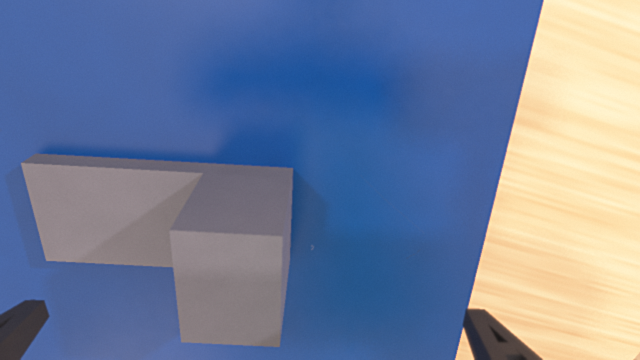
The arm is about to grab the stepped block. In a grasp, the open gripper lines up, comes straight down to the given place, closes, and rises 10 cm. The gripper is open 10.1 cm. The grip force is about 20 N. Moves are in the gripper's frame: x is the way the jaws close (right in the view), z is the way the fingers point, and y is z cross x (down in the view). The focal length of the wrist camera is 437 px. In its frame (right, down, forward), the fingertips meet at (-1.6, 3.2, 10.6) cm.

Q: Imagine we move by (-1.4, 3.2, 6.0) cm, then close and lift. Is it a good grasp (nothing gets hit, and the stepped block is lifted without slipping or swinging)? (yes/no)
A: yes
